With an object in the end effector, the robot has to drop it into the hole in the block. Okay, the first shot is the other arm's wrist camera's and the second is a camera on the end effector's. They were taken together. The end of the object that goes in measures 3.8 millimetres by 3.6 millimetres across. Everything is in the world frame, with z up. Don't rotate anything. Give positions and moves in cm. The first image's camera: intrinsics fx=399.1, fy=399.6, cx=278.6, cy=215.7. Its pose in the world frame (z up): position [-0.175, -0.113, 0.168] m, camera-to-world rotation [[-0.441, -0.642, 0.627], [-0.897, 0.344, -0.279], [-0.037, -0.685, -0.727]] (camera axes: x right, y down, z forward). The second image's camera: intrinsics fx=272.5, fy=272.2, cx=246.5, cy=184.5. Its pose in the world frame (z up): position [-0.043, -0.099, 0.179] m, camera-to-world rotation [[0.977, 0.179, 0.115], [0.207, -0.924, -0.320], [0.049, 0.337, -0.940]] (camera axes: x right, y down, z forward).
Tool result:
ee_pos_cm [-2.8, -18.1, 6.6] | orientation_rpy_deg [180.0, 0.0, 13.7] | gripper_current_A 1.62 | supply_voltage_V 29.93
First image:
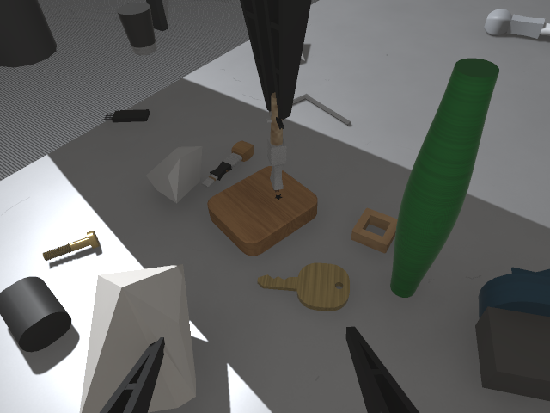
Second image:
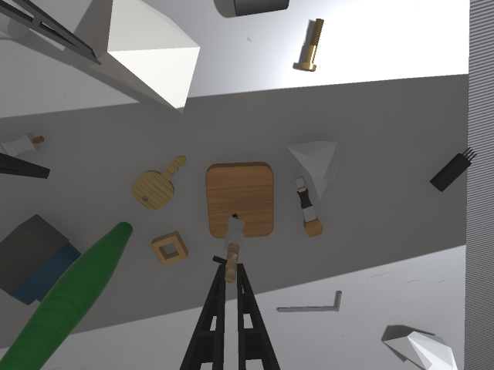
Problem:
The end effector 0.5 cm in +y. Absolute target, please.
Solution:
[-2.8, -17.6, 6.6]
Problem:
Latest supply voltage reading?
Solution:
29.93 V
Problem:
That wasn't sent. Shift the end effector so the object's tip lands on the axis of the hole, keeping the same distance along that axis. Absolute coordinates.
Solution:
[-2.9, -18.2, 6.6]
